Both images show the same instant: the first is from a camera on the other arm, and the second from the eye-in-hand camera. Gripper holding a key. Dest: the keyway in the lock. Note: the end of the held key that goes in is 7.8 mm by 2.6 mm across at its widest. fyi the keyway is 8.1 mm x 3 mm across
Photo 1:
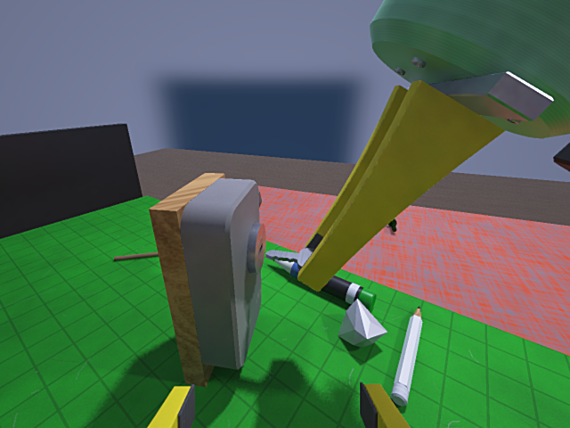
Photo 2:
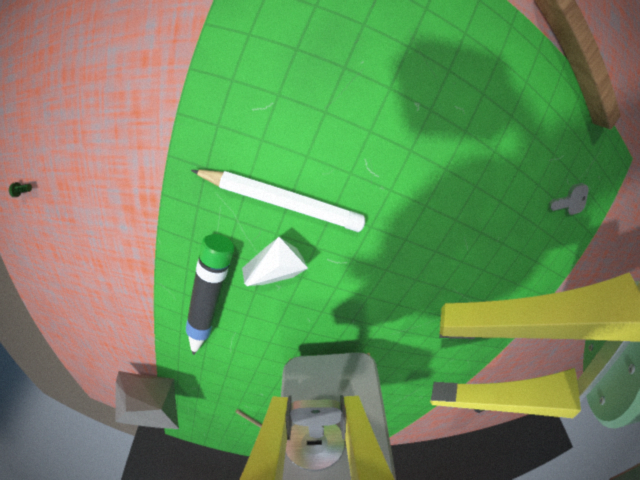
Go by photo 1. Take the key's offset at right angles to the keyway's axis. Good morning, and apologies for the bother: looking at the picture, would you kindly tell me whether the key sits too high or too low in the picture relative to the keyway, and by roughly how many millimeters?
Too low, by 4 mm

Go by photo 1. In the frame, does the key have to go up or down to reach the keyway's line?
It has to go up in the frame.

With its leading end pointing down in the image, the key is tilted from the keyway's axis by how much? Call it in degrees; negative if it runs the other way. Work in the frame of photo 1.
-2

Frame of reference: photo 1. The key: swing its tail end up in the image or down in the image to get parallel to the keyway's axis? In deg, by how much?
up, 2 degrees

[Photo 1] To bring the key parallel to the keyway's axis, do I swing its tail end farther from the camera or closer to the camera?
farther

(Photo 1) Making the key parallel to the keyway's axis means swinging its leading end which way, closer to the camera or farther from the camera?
closer
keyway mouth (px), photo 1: [260, 248]
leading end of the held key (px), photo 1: [266, 254]
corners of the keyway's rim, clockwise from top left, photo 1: [262, 242], [262, 246], [259, 253], [259, 249]
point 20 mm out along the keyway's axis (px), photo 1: [292, 251]
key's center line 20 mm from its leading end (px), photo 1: [298, 258]
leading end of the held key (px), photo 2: [317, 435]
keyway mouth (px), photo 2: [314, 442]
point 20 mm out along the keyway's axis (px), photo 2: [310, 430]
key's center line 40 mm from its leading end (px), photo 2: [315, 405]
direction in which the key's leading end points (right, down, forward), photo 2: [0.03, 0.88, 0.48]
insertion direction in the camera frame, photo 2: [0.08, 0.87, 0.48]
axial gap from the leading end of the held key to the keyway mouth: 4 mm
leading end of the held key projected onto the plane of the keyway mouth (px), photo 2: [318, 437]
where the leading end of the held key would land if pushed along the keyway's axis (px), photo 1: [260, 254]
